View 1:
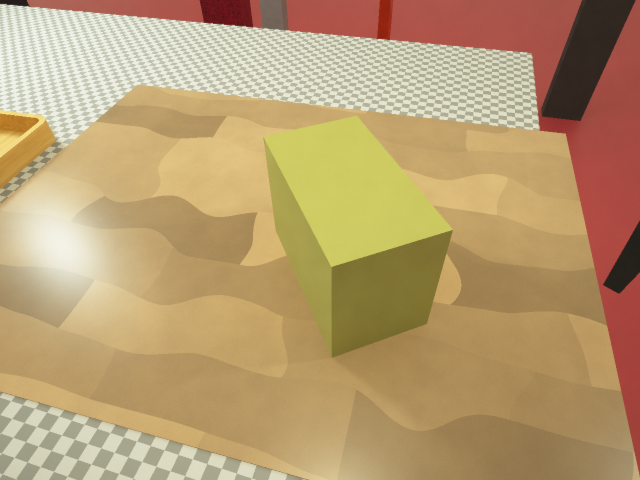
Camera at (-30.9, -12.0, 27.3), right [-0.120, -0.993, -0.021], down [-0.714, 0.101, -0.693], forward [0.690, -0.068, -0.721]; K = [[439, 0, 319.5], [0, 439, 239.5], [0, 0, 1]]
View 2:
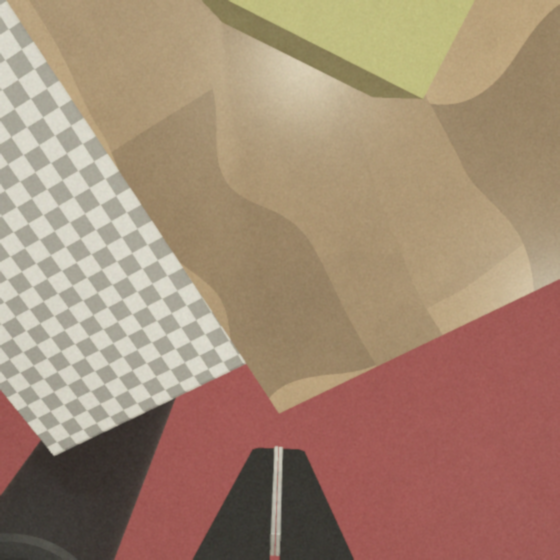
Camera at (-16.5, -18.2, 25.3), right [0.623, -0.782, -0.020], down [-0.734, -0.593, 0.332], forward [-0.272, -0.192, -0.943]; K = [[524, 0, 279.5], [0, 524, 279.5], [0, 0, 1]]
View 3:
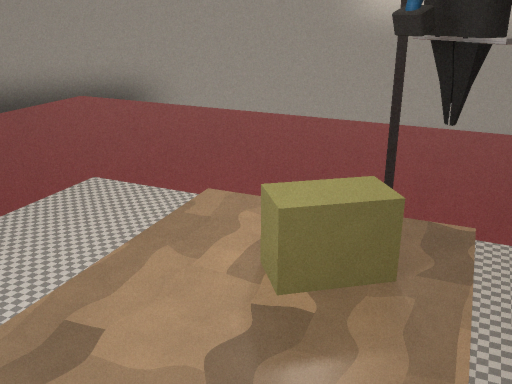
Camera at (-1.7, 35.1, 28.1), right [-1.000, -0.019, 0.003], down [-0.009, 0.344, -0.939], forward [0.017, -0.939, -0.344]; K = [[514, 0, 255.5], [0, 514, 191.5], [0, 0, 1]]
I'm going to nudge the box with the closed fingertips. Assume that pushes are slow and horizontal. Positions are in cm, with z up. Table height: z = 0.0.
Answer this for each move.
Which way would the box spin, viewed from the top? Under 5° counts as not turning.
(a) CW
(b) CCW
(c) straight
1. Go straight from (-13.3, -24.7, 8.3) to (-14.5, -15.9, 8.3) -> a
